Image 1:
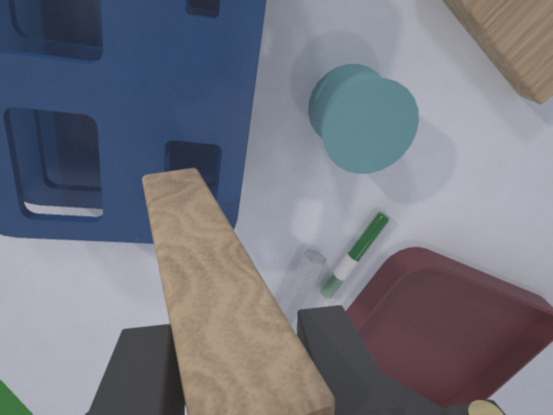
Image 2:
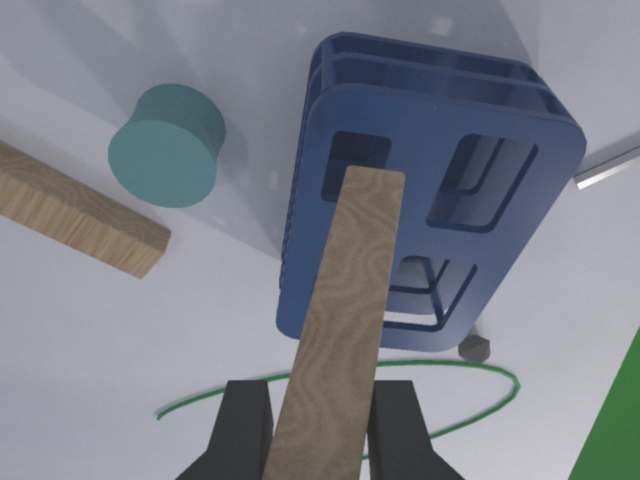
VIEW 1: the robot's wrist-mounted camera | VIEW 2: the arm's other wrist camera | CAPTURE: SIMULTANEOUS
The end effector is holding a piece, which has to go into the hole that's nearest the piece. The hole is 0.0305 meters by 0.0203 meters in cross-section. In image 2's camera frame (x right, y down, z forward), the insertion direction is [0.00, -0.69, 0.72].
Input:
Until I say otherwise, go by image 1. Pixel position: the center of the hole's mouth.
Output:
[192, 180]

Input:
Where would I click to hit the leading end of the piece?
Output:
[175, 209]

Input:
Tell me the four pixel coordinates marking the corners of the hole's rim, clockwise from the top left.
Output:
[164, 139], [223, 145], [215, 216], [163, 213]

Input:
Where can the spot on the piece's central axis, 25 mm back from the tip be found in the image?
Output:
[187, 244]

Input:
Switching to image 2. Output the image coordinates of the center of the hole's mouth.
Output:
[354, 171]

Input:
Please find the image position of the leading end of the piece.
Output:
[373, 199]

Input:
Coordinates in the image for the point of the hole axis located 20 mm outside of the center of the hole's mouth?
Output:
[357, 207]

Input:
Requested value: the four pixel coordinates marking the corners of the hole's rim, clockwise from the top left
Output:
[334, 129], [393, 138], [372, 207], [319, 200]

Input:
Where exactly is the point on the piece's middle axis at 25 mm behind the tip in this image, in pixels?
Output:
[360, 259]

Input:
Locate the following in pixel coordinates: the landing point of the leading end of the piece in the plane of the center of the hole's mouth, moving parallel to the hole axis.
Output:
[368, 167]

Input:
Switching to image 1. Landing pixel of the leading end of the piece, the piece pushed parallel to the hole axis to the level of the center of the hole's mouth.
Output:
[179, 185]

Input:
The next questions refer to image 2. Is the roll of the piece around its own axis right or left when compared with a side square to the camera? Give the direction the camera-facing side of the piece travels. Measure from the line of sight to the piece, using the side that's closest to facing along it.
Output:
Left

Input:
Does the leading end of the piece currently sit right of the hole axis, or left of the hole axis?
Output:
Right

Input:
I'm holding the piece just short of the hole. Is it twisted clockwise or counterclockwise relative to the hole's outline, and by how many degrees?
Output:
Counterclockwise, 9 degrees.

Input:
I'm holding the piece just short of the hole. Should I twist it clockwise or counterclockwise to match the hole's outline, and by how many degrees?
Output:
Clockwise, 9 degrees.

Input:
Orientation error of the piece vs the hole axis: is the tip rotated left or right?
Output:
Right

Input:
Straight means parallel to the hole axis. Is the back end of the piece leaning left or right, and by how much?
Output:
Left, 13°

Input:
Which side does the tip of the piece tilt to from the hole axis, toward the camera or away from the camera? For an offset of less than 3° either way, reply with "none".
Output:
Toward

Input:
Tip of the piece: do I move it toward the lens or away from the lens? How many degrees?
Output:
Away from the lens, 4°
